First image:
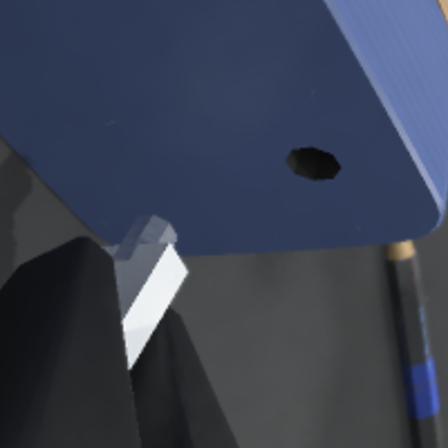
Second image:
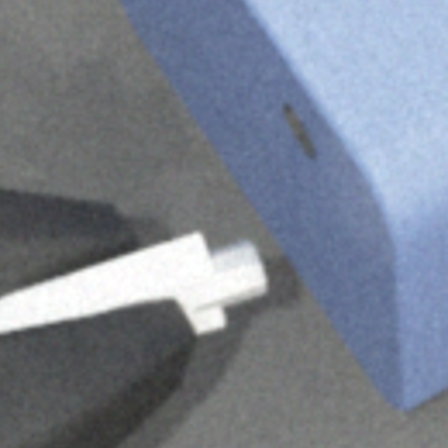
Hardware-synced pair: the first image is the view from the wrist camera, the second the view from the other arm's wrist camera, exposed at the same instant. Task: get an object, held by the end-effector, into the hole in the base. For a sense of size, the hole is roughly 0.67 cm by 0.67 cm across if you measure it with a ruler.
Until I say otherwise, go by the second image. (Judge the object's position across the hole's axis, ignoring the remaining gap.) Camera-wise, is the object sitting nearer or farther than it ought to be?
farther

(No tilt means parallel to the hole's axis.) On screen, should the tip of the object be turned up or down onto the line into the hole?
up

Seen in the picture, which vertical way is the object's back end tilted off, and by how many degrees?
Up, 12°
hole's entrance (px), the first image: (313,164)
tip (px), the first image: (156,230)
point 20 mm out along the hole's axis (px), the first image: (277,304)
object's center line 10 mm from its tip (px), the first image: (123,283)
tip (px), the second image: (258,265)
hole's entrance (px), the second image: (299,131)
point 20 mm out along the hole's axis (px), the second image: (135,221)
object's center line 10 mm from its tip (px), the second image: (174,292)
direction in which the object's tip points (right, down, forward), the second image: [0.95, -0.31, 0.11]
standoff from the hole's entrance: 7.7 mm
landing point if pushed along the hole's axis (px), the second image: (316,233)
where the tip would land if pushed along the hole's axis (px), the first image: (172,184)

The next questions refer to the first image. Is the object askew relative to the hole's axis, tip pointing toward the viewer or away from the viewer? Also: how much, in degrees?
11° away
